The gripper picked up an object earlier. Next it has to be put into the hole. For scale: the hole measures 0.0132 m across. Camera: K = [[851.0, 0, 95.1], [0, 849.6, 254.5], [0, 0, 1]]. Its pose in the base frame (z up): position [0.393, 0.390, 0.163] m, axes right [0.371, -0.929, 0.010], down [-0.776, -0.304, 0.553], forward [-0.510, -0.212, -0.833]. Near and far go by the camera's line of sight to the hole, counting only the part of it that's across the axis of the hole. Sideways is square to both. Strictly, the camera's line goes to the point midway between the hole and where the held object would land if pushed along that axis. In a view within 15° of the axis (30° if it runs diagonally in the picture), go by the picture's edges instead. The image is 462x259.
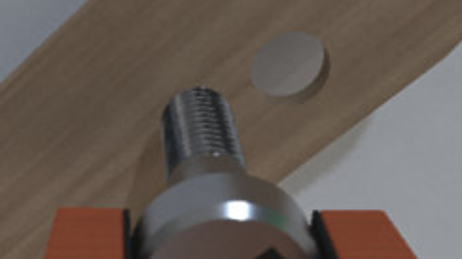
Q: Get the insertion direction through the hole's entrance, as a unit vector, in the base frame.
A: [0.00, 0.00, -1.00]
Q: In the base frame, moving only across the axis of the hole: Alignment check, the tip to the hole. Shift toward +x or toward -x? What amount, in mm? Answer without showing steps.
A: +x, 11.1 mm
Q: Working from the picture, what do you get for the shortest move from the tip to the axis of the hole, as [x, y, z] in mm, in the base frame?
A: [11.1, -13.0, 0.0]
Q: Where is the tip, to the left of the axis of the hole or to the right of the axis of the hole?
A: left
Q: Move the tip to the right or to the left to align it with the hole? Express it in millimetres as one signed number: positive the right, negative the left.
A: 17.0
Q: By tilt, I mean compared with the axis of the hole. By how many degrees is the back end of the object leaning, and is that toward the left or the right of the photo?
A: 2°, toward the left.
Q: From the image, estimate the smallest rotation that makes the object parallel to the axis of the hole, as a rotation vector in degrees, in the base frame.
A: [1, 1, 0]
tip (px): x=196, y=119
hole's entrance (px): x=290, y=70
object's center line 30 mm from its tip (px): x=213, y=215
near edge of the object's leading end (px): x=183, y=89
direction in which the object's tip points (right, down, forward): [0.02, -0.56, 0.83]
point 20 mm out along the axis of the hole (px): x=317, y=120
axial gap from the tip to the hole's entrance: 7.3 mm
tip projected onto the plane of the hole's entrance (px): x=191, y=101
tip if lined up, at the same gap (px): x=299, y=87
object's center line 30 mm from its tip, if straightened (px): x=220, y=213
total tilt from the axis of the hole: 2 degrees
